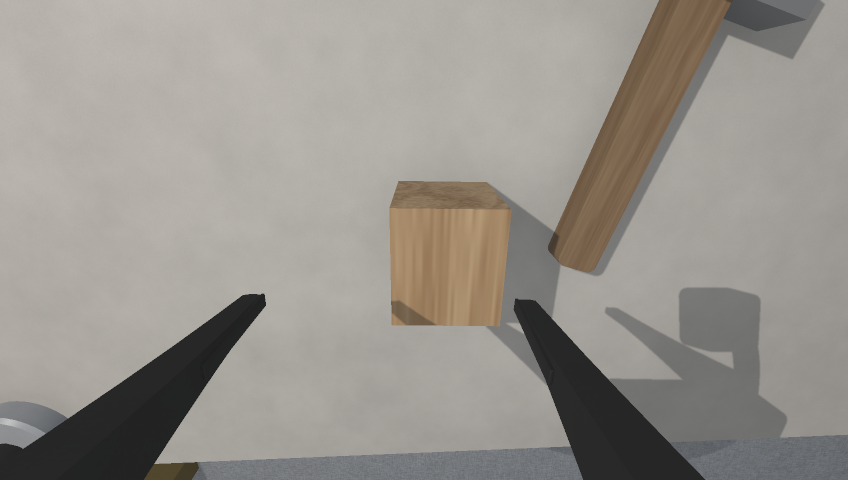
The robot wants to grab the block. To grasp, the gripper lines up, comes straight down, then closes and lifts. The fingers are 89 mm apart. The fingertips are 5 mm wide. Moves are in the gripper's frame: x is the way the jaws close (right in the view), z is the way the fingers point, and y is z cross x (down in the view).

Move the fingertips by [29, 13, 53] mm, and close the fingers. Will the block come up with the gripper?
No

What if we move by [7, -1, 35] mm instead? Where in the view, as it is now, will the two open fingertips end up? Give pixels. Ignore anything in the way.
[312, 257] and [510, 262]

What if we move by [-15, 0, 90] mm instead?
[302, 222] and [452, 226]
